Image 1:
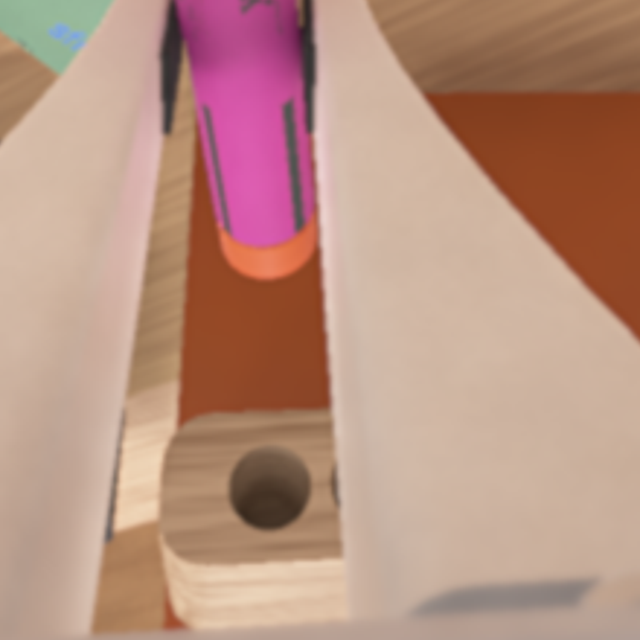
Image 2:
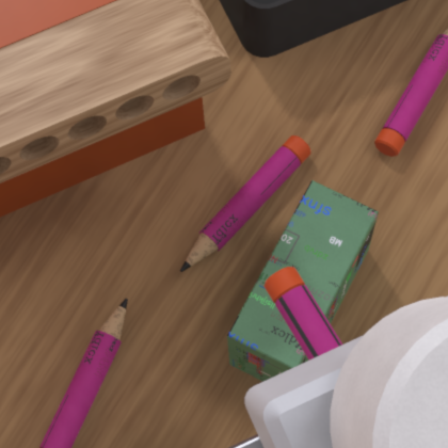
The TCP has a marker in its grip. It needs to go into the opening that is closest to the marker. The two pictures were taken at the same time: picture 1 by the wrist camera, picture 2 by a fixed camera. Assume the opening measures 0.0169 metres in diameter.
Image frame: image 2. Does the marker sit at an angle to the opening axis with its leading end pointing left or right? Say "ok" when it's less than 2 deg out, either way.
left

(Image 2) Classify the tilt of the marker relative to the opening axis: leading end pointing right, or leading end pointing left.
left

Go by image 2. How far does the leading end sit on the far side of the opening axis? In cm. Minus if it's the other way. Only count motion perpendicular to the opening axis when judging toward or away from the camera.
-0.01
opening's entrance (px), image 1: (270, 486)
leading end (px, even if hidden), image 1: (270, 239)
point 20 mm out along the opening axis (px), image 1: (271, 443)
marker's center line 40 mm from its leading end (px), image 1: (245, 55)
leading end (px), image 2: (278, 275)
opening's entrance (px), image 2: (181, 87)
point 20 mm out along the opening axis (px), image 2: (202, 128)
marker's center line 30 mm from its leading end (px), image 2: (319, 341)
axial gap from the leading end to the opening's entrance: 8.87 cm
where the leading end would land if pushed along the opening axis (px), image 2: (183, 86)
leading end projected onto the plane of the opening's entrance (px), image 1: (266, 487)

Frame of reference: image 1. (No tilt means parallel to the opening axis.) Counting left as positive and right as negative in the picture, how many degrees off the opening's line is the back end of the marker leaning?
4.8°

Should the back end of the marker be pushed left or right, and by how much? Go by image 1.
Right, 4.8°

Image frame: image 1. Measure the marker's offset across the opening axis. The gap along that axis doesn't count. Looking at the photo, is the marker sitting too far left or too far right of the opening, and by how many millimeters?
Too far left, 0.7 mm
